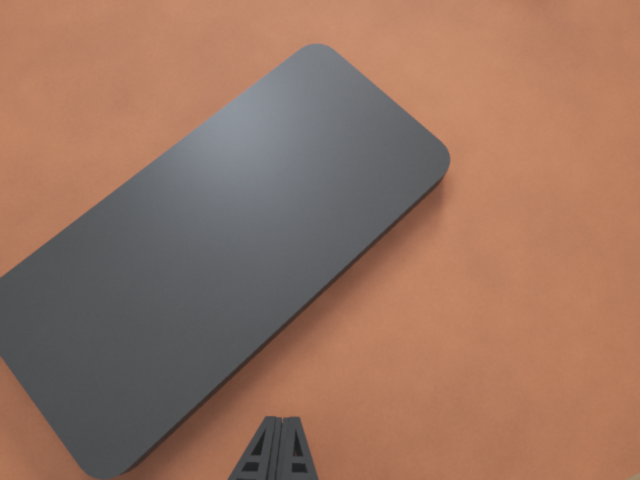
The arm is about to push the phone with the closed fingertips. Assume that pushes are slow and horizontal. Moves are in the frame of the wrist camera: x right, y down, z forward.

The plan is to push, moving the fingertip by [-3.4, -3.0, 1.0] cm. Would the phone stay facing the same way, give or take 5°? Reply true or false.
false

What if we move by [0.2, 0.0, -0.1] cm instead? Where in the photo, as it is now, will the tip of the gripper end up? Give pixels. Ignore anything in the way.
[291, 426]

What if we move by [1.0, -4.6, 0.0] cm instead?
[318, 262]

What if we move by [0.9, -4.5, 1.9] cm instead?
[315, 263]

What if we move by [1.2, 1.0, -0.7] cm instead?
[323, 472]

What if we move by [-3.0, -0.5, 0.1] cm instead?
[178, 406]
